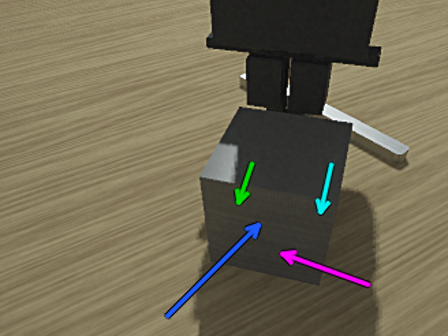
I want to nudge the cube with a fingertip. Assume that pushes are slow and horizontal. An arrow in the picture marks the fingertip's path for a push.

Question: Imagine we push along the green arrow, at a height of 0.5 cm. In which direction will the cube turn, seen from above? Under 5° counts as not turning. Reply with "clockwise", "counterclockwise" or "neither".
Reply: counterclockwise
